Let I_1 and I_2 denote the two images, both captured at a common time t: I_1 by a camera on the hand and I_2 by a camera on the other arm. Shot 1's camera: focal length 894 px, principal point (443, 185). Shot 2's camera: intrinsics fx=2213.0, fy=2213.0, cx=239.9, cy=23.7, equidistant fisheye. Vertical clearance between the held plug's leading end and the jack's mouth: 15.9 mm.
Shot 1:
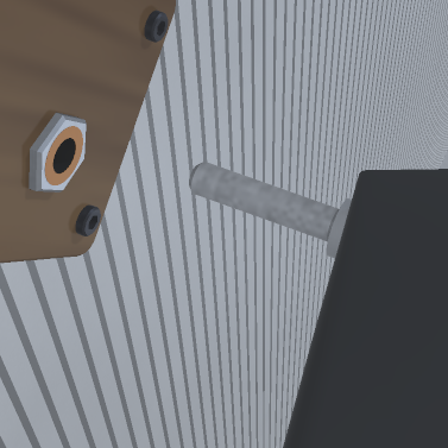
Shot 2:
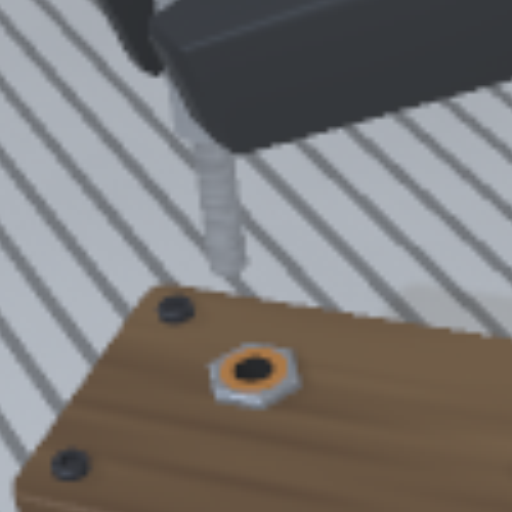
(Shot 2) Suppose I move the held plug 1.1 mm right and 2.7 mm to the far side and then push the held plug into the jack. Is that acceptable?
Yes. It's already straight, so go ahead.
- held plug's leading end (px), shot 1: (194, 175)
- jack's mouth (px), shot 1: (64, 155)
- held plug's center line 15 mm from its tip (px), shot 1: (313, 218)
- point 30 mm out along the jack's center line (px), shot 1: (298, 239)
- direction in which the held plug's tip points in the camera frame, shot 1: [-0.94, -0.33, 0.09]
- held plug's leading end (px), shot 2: (229, 269)
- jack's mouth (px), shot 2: (253, 369)
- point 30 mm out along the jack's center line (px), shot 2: (222, 139)
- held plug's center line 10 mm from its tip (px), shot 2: (218, 189)
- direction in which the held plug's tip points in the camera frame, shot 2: [0.11, 0.86, 0.50]
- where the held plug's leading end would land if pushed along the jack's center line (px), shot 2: (245, 387)
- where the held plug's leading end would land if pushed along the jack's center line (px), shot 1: (71, 132)
